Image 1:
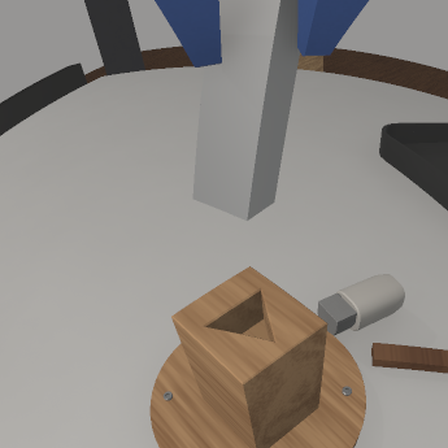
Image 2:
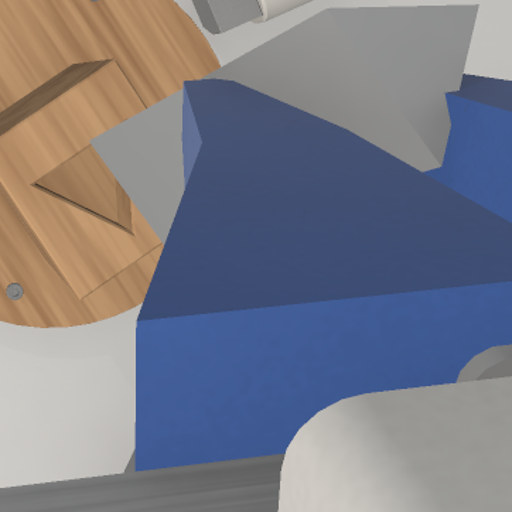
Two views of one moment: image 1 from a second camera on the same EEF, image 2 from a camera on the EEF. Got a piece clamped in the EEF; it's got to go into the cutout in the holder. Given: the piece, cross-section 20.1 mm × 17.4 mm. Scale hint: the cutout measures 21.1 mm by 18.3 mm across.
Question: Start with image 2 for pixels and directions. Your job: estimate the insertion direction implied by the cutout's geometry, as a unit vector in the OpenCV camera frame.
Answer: [-0.11, -0.02, 0.99]
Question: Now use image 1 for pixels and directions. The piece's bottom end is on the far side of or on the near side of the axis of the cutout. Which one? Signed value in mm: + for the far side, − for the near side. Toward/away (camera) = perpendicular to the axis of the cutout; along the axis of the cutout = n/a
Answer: +4
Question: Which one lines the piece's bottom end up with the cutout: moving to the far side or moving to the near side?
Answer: near side
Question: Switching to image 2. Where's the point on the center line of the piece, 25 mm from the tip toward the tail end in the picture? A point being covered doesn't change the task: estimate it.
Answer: [234, 137]
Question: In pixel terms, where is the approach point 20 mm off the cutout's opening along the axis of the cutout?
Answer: [119, 189]
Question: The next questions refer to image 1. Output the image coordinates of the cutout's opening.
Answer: [246, 317]
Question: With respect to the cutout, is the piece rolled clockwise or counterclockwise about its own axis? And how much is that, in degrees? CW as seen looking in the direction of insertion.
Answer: 29° clockwise
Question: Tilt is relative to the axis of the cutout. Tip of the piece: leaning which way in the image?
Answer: Left
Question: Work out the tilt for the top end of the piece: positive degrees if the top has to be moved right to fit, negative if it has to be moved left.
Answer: -13°
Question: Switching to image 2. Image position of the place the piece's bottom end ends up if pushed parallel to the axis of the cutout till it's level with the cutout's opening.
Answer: [108, 157]
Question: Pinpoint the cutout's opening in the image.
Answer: [98, 179]
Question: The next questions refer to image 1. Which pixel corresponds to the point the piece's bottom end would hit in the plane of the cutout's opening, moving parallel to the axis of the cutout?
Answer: [251, 306]
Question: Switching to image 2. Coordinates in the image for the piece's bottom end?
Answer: [152, 172]
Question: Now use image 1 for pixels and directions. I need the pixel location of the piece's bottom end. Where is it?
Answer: [238, 206]
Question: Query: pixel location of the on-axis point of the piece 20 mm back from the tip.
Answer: [248, 125]
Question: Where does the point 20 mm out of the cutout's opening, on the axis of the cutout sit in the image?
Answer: [238, 266]
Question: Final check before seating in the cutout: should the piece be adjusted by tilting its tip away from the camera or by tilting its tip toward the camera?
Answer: It should be adjusted by tilting its tip 16° away from the camera.
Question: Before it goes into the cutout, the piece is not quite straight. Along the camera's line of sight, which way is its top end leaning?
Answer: Away from the camera
